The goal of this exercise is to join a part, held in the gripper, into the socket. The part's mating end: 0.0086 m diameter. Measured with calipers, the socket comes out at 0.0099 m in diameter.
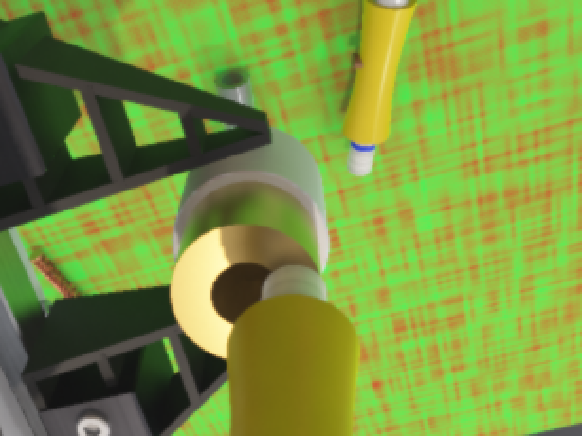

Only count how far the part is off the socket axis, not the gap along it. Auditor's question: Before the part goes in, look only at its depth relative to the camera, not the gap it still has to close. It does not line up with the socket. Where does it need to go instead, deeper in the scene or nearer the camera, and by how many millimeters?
Deeper in the scene, 1.3 mm
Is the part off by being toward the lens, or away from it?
Toward the lens, 1.3 mm.
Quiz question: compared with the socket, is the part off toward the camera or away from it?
Toward it
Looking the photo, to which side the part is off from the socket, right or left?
Right
